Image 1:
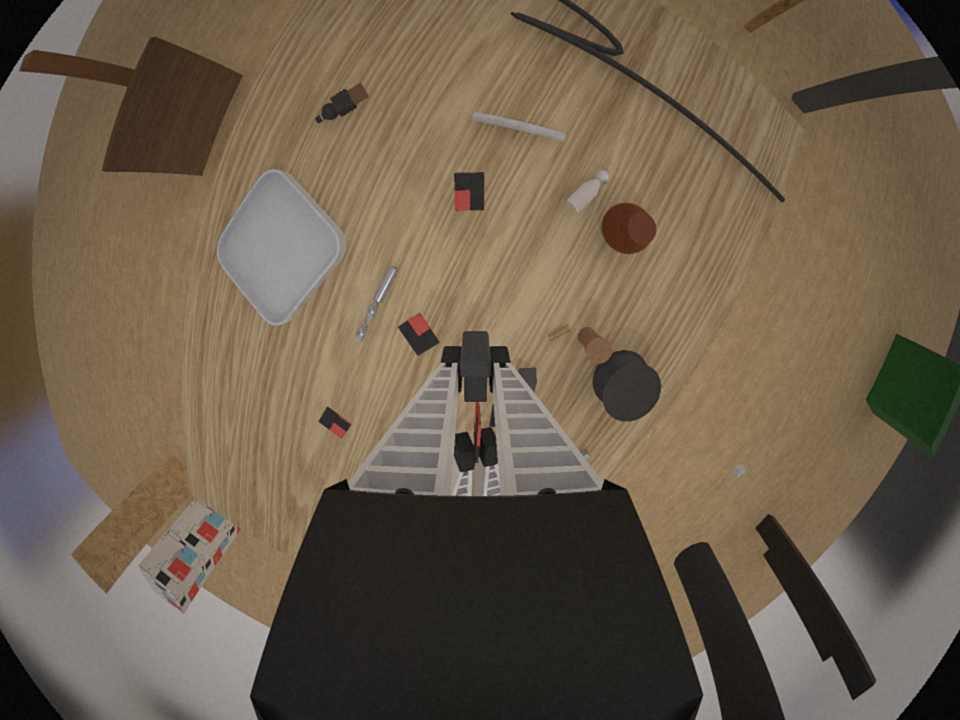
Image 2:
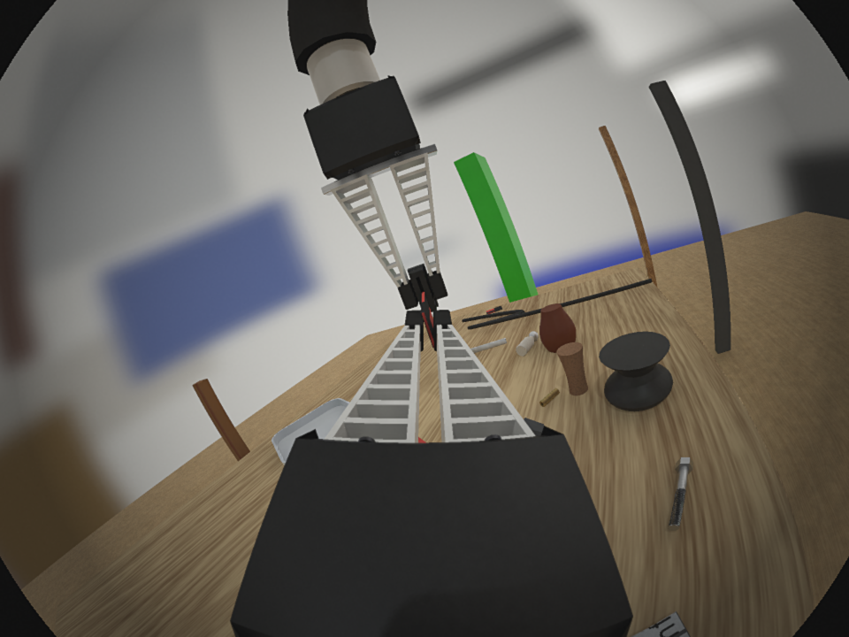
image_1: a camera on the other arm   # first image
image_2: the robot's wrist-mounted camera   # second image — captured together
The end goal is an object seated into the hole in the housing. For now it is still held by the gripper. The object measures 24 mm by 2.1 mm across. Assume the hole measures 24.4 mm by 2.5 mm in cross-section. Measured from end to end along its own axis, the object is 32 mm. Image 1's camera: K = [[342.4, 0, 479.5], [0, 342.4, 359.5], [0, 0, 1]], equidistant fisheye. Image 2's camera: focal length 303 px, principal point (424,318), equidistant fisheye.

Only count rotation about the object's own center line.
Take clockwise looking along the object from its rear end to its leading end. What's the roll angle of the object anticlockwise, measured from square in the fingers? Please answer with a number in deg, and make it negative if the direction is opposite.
16.1
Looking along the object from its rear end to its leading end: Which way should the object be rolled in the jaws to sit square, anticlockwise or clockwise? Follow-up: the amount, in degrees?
16.1° clockwise
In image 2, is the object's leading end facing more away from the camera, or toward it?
away
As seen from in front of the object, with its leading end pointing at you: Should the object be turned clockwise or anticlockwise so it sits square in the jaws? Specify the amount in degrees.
16.1° anticlockwise
